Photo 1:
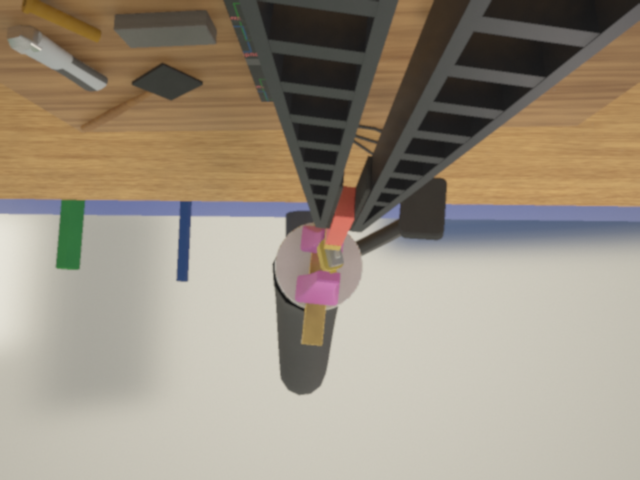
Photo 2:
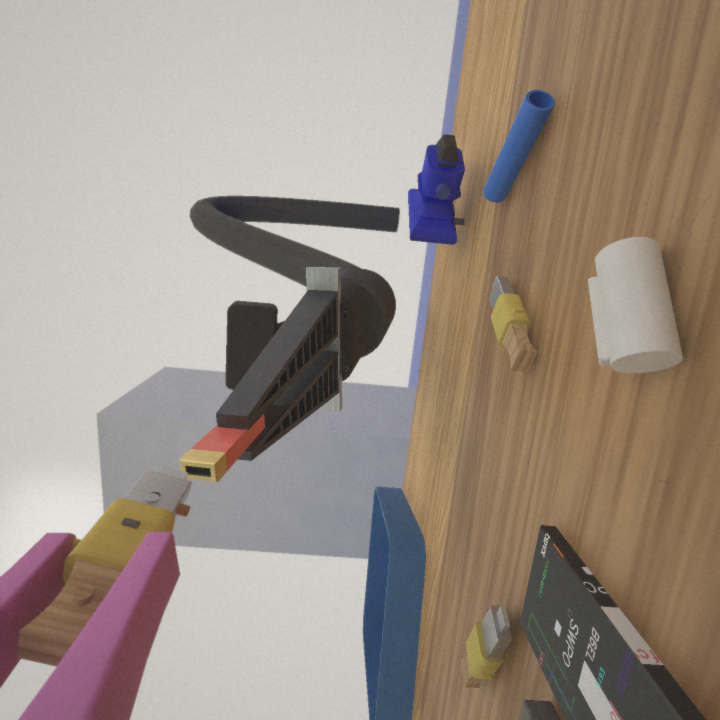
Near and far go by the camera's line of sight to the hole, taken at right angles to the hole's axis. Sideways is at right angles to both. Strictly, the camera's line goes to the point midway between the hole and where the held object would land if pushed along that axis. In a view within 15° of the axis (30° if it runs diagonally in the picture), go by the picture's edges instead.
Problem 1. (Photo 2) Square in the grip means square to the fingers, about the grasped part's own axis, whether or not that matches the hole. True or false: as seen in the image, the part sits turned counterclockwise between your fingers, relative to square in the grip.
False
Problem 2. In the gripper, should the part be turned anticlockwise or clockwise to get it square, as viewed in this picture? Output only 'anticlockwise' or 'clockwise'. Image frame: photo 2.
anticlockwise
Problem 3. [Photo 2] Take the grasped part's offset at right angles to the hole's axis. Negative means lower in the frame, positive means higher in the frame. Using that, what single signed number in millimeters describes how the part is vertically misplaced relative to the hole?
+5 mm
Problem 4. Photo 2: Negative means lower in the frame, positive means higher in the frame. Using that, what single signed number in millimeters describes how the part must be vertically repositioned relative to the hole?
-5 mm
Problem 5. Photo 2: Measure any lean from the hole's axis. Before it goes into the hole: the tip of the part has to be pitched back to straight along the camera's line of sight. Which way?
Toward the lens
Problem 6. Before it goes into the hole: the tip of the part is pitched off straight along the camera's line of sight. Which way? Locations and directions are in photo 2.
Away from the lens
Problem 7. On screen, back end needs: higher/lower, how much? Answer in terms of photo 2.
Higher, 8°
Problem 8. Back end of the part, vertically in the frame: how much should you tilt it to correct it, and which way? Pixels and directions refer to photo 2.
8°, up
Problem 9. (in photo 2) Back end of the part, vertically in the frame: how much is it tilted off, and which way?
8°, down
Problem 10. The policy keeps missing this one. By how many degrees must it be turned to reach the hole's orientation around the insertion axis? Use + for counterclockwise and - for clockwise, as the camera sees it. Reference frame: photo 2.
19°
